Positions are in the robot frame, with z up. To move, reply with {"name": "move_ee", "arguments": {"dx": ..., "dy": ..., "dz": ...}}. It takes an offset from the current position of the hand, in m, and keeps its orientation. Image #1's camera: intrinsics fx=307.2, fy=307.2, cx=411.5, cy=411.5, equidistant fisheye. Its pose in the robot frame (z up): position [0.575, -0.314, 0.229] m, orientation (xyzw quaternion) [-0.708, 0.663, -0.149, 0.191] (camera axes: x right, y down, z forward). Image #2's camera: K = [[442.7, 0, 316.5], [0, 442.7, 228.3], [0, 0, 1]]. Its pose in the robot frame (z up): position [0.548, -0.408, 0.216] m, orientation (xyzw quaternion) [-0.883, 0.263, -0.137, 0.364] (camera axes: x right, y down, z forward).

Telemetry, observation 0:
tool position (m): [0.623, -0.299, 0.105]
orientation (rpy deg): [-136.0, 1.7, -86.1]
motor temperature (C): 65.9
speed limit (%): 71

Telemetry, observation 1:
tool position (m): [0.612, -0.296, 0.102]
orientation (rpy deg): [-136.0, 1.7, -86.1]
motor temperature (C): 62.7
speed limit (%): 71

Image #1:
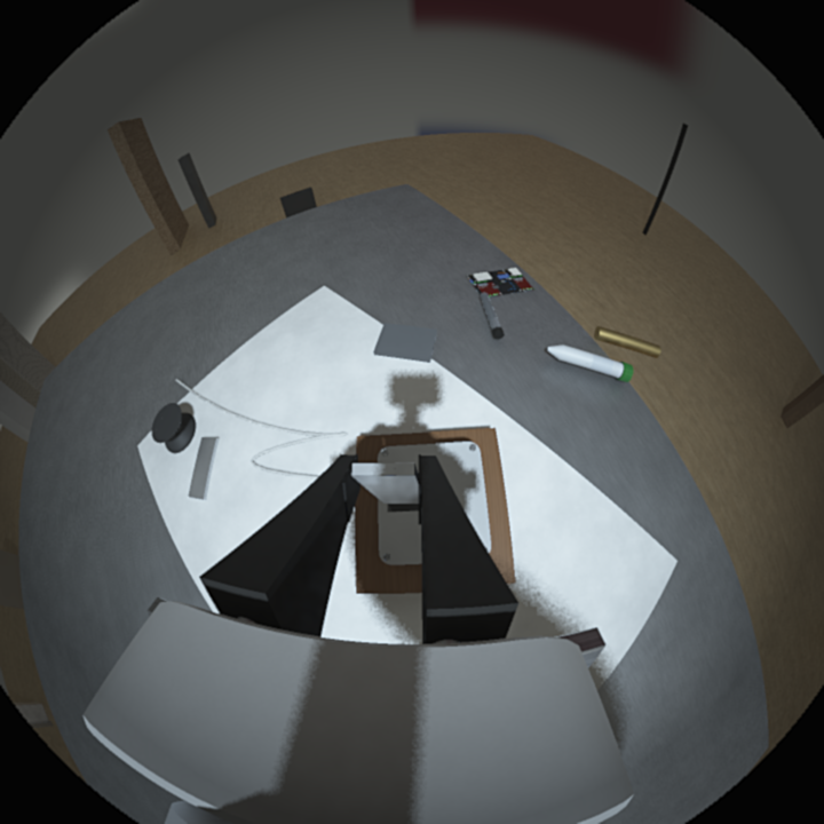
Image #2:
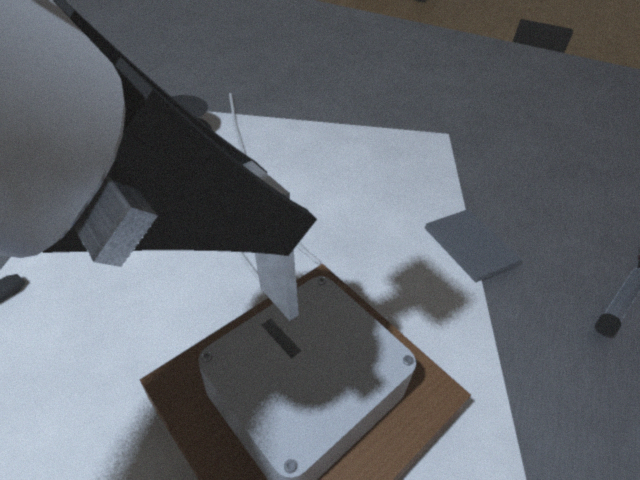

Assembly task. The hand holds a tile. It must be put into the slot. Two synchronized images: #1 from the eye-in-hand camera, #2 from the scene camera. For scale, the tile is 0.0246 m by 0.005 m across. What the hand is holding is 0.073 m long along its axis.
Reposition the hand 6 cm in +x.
{"name": "move_ee", "arguments": {"dx": 0.060, "dy": 0.000, "dz": 0.000}}
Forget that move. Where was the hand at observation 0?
[0.623, -0.299, 0.105]
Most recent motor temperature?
62.7 C
